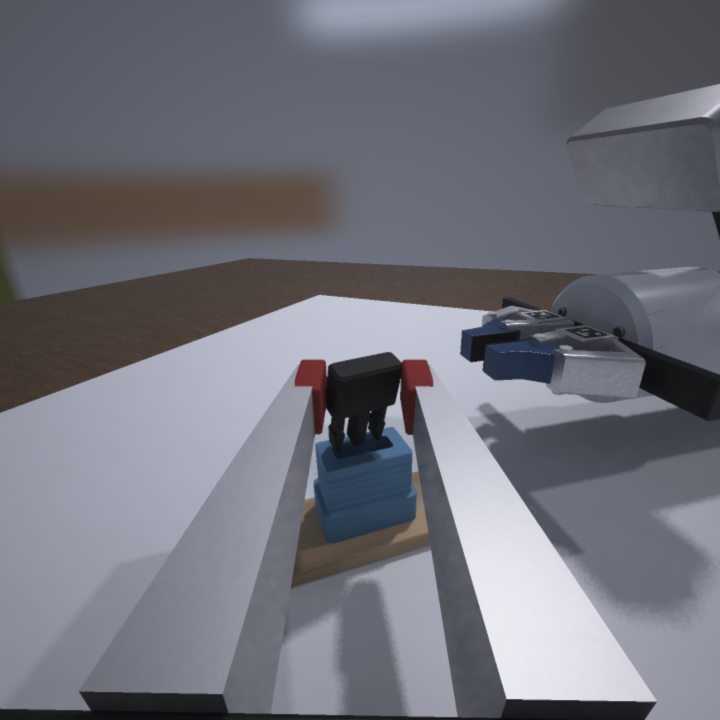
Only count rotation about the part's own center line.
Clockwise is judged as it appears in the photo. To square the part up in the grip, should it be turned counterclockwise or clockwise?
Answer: Clockwise
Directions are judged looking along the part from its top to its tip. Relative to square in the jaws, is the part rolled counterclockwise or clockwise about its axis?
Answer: Counterclockwise
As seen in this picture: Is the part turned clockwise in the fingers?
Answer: No
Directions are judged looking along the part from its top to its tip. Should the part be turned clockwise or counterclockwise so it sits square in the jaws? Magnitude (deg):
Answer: 28° clockwise
